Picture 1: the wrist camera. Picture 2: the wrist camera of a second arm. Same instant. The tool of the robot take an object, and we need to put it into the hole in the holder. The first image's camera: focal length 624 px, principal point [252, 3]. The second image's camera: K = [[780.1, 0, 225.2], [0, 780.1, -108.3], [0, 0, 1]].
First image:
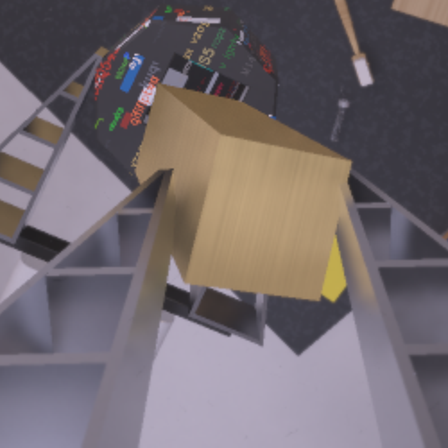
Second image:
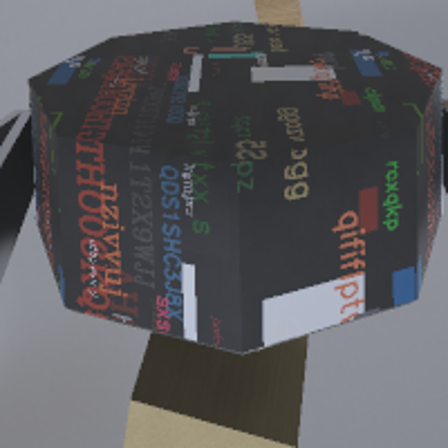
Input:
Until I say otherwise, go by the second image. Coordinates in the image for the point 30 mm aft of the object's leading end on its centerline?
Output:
[209, 439]
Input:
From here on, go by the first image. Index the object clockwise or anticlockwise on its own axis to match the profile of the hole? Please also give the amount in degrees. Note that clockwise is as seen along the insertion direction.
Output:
clockwise, 10°
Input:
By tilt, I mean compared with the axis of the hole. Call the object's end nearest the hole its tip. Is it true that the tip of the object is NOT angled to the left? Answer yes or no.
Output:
no
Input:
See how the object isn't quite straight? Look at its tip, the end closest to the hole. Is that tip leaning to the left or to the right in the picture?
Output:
Left
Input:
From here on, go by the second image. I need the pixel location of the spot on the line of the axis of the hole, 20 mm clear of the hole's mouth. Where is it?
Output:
[227, 307]
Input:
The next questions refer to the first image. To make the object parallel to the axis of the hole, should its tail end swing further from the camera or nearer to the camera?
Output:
further
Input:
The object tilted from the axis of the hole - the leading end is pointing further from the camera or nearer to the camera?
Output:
further
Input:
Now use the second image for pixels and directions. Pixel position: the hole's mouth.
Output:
[224, 212]
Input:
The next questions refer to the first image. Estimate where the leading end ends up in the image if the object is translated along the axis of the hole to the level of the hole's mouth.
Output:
[195, 105]
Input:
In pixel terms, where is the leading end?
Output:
[189, 135]
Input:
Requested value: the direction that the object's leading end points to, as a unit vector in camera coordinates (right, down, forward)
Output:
[-0.29, 0.00, 0.96]
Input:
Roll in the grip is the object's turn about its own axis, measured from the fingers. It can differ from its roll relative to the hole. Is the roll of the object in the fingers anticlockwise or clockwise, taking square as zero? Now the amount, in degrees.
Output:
clockwise, 16°
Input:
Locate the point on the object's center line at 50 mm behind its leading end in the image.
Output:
[224, 171]
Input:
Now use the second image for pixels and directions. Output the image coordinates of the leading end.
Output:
[228, 346]
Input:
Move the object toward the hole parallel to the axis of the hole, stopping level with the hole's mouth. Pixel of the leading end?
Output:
[224, 212]
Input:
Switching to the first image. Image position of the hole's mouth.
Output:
[195, 105]
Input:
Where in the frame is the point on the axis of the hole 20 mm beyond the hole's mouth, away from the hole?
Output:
[191, 126]
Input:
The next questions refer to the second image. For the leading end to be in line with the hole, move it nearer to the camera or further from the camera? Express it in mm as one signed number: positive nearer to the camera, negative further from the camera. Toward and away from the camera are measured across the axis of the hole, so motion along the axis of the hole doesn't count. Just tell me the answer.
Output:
0.0
